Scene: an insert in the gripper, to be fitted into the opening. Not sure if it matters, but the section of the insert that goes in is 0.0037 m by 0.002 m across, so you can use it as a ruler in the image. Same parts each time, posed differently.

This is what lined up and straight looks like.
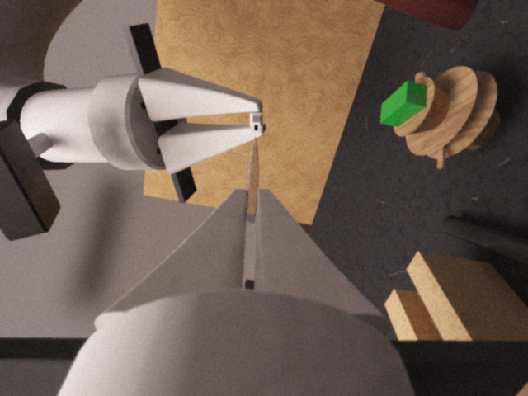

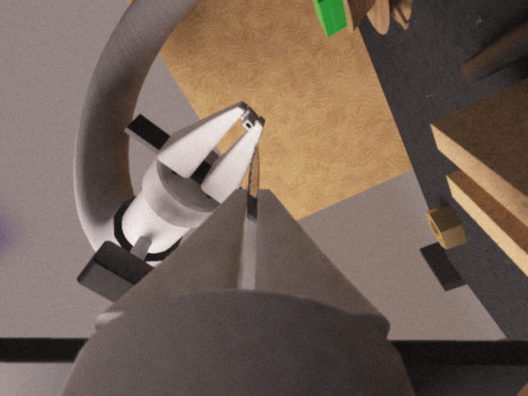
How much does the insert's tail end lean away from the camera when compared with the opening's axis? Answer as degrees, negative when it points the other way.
-2

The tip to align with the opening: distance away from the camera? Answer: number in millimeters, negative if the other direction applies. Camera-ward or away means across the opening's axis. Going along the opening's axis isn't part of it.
-2.0

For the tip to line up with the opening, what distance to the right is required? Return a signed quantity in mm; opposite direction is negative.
-6.0

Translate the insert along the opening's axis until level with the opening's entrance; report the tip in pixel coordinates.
(257, 129)

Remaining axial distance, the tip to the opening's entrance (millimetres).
25.8 mm

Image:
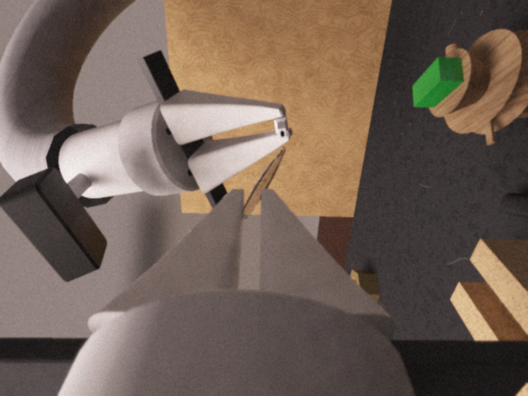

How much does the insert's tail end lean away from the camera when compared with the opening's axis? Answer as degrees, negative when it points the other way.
-7

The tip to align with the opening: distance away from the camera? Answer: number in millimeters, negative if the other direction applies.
-4.2

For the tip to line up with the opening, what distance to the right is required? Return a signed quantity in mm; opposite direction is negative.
-0.2

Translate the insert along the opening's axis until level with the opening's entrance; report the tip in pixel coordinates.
(283, 140)

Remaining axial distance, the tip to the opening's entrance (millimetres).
12.2 mm

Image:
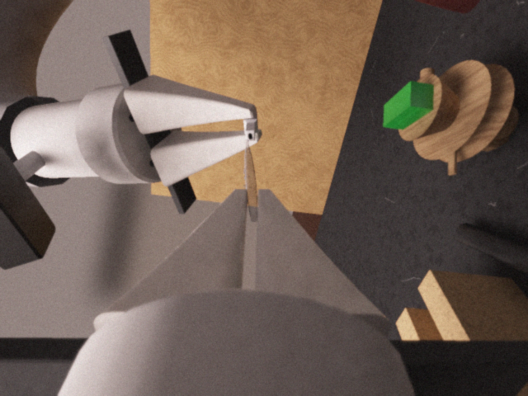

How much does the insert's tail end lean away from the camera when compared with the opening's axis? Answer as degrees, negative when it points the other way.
-4

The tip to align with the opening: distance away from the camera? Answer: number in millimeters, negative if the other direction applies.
-2.6

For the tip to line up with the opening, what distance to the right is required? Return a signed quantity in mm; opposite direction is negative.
+1.7

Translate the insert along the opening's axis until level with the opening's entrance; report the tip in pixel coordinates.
(247, 140)

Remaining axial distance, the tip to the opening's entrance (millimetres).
2.1 mm

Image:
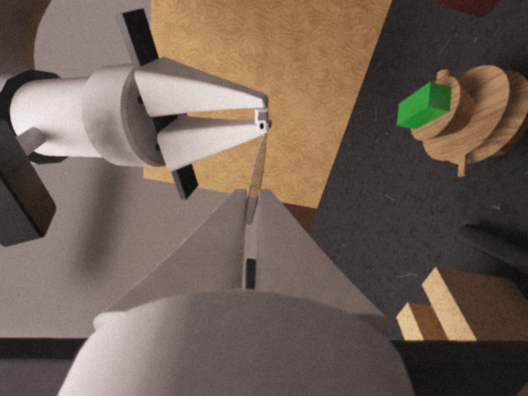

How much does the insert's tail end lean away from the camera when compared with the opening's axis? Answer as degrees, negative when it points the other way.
-1

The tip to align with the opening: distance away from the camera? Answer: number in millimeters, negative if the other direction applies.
-2.5

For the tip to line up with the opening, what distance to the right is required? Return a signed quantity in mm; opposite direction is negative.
-2.2

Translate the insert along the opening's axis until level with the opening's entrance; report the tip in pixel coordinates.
(265, 130)

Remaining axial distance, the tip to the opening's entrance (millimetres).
5.3 mm

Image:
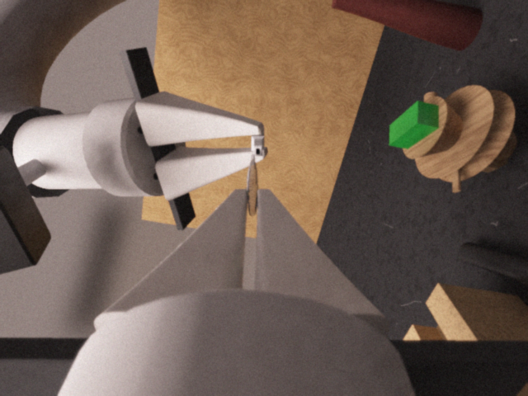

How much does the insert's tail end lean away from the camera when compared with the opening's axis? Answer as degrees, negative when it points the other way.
-7

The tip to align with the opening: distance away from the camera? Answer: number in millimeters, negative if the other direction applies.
-2.7

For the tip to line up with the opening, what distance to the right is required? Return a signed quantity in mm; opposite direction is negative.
+2.7

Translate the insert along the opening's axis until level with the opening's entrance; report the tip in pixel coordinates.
(253, 155)

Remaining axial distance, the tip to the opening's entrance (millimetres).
1.4 mm

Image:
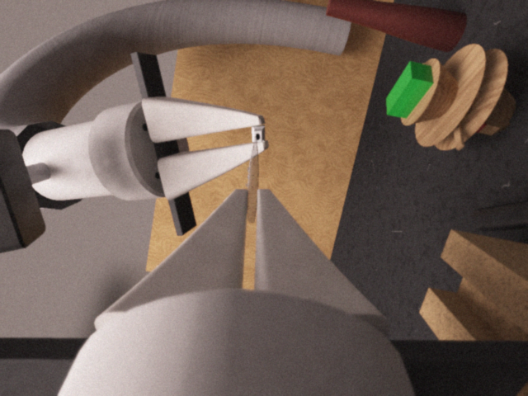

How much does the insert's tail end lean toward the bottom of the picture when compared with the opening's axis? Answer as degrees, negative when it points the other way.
+16

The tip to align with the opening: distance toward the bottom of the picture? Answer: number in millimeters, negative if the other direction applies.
-0.3

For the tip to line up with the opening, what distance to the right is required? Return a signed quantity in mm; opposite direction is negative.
+1.1

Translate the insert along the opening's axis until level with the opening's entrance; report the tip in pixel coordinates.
(256, 137)

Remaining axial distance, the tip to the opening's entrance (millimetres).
Hard to tell when looking along the axis: about 0 to 14 mm. A side view would help.

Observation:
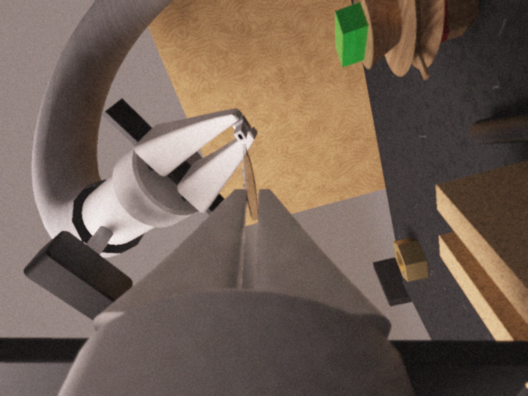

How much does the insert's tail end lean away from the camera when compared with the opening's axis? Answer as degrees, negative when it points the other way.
-5

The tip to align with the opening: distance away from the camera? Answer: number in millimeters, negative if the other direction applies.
-0.6

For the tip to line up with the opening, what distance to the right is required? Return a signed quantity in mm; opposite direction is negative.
-3.0

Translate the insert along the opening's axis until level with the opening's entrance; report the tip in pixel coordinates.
(245, 138)

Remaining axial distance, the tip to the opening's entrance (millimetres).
10.5 mm
